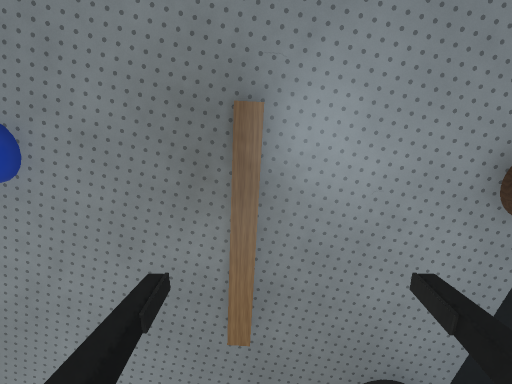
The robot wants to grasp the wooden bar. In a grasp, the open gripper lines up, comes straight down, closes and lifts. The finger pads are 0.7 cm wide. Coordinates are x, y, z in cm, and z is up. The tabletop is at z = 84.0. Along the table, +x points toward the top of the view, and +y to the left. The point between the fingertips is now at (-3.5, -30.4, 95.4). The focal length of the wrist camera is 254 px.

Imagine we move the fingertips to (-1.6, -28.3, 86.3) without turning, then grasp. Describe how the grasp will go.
The fingers miss it, and close on air.
